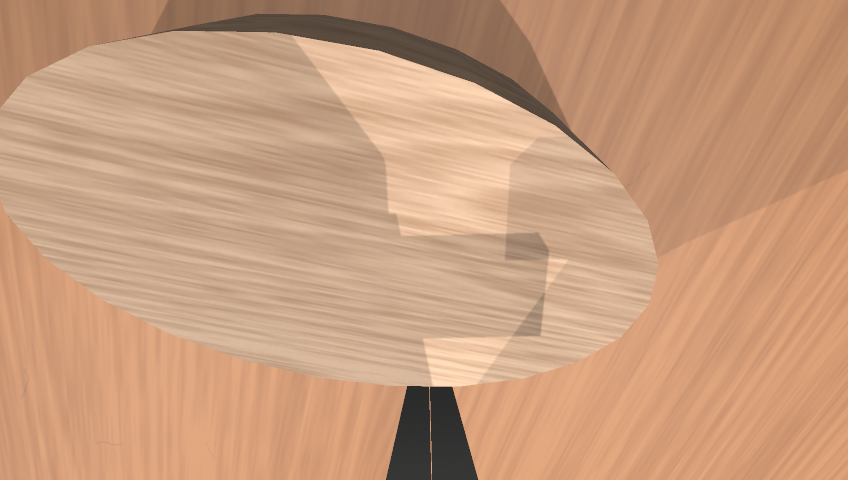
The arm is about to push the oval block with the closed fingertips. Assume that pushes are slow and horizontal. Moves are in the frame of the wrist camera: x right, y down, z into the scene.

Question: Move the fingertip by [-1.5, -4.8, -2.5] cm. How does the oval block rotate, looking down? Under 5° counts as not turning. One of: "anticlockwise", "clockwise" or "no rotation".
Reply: no rotation
